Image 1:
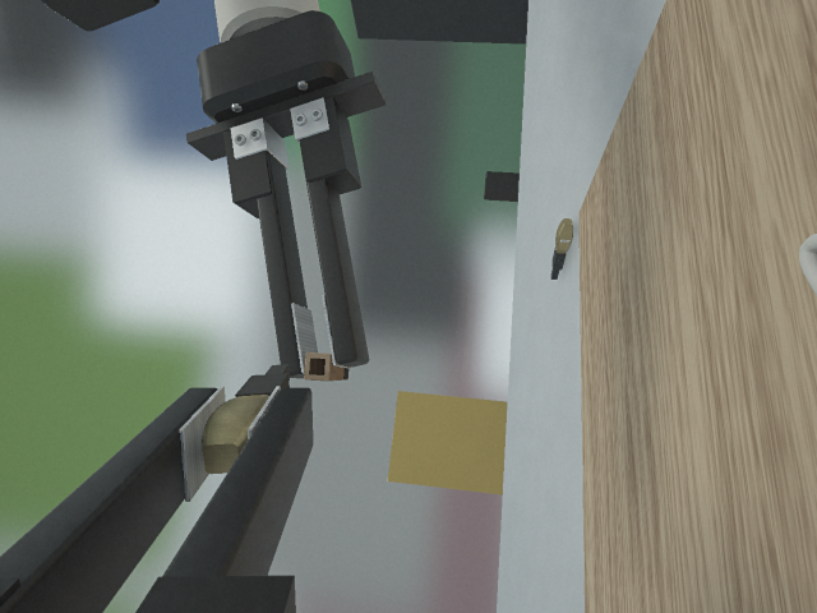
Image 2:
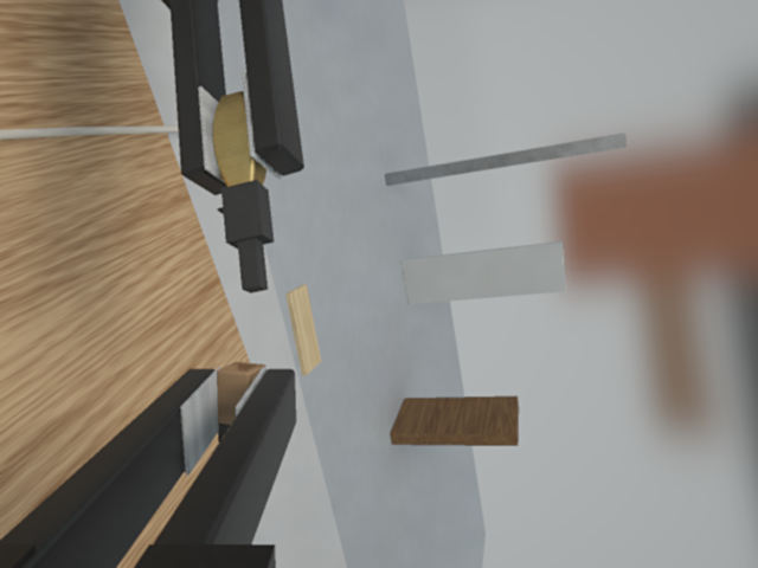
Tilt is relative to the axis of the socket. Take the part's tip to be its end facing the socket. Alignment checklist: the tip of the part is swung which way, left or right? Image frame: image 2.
right
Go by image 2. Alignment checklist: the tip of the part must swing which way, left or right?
left
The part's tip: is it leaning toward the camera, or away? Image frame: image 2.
toward
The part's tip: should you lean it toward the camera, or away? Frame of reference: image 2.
away
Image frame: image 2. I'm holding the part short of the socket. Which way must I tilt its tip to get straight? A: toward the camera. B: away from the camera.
B
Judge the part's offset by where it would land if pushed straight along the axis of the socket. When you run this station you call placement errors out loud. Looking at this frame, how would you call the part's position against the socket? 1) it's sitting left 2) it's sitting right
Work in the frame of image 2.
2
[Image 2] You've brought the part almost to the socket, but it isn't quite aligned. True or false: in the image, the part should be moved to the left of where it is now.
True
